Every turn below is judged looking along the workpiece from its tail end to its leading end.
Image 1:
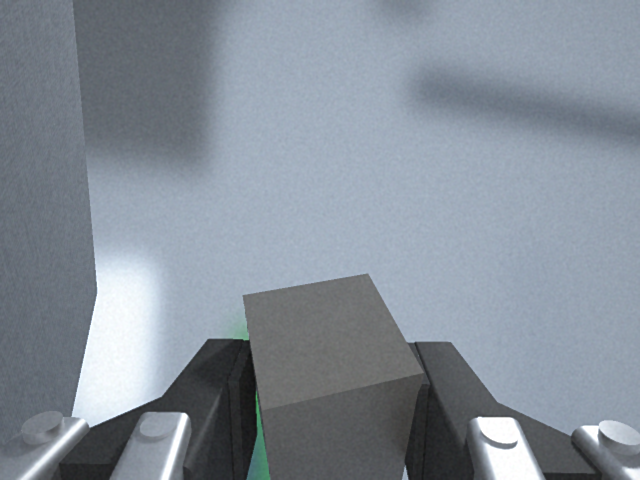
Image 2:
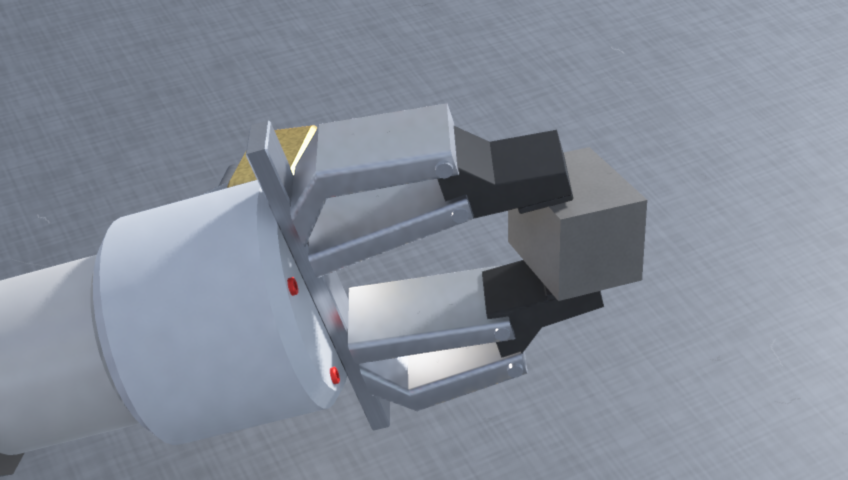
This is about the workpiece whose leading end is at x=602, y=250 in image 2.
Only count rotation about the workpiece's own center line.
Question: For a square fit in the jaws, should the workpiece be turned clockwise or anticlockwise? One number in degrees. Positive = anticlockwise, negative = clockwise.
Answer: -16.0
